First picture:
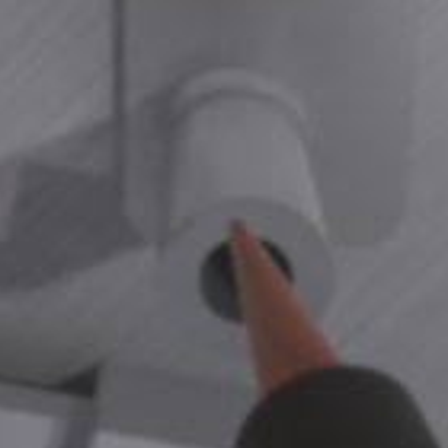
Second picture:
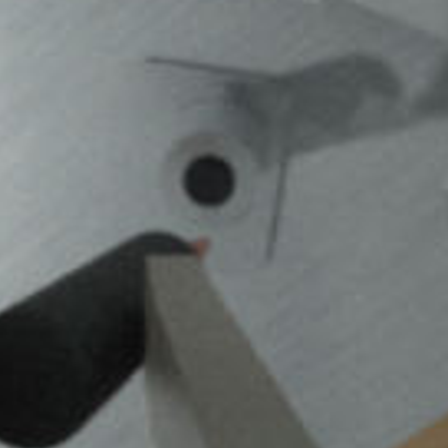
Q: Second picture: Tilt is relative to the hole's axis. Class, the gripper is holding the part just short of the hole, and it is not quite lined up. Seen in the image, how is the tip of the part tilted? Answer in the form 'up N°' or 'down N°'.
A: down 7°
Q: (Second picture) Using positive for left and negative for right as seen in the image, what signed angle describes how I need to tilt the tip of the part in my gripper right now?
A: 8°
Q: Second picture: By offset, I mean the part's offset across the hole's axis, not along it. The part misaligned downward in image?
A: Yes
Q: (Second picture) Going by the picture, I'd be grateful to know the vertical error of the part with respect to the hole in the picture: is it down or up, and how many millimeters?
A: Down, 11.3 mm
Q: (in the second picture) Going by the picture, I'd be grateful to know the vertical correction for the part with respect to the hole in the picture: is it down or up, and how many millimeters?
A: Up, 11.3 mm
